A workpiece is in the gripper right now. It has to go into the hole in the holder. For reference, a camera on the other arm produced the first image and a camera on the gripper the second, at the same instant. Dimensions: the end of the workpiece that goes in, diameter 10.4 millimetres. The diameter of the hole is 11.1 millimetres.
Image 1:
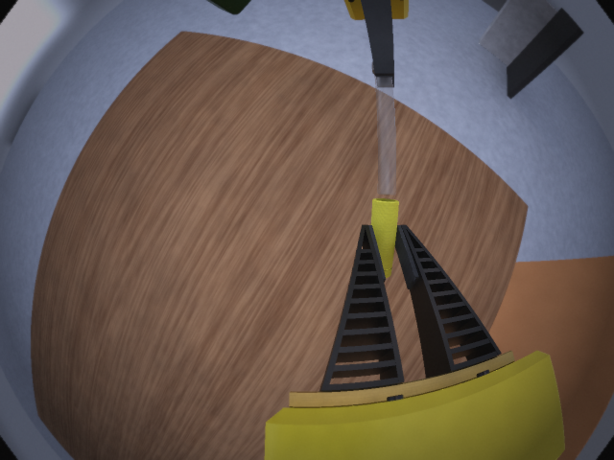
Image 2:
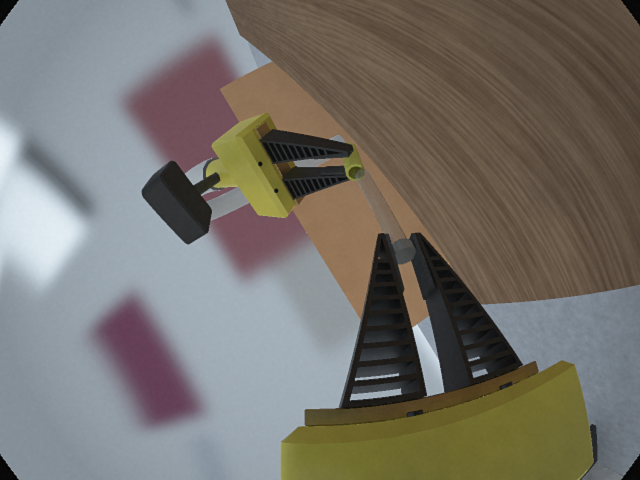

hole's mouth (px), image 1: [385, 200]
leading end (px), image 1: [386, 194]
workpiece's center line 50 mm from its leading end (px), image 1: [385, 109]
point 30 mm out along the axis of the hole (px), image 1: [387, 144]
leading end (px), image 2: [362, 174]
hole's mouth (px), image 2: [355, 172]
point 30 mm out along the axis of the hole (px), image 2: [361, 195]
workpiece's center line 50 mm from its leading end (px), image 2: [384, 215]
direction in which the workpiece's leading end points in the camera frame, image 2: [-0.13, -0.69, 0.71]
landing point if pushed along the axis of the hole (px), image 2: [361, 173]
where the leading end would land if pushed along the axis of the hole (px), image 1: [386, 199]
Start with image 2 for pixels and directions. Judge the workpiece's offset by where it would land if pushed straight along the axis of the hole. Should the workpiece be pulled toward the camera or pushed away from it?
pulled
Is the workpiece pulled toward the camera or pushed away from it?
pushed
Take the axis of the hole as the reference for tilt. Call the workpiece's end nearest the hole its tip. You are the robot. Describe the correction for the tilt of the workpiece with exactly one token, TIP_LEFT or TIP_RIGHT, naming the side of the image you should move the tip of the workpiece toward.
TIP_RIGHT
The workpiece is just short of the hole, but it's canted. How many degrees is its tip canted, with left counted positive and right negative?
+7°
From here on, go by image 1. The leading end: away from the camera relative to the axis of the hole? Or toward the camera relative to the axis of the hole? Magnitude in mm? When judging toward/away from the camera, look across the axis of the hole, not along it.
away, 4.6 mm
